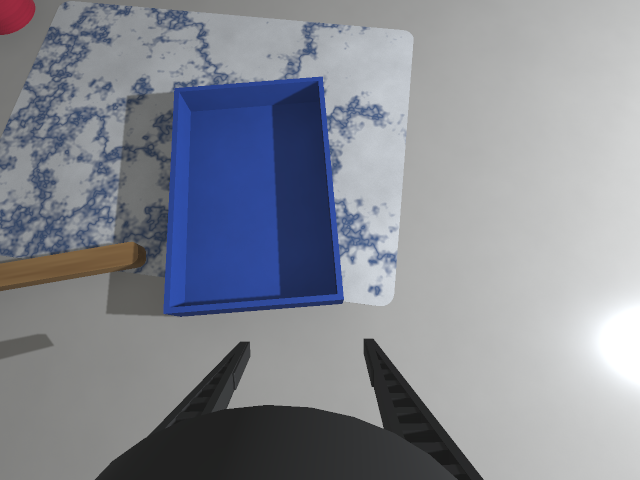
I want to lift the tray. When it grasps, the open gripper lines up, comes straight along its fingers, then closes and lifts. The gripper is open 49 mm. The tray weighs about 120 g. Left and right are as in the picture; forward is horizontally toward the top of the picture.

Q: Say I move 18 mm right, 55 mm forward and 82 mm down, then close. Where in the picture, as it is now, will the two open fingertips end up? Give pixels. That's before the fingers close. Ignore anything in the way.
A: (304, 264) and (374, 262)

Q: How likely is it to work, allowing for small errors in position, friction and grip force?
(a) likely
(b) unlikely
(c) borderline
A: c

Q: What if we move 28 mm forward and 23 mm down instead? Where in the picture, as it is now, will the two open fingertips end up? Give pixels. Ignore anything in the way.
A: (262, 290) and (357, 288)

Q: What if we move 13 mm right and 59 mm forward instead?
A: (283, 220) and (385, 217)
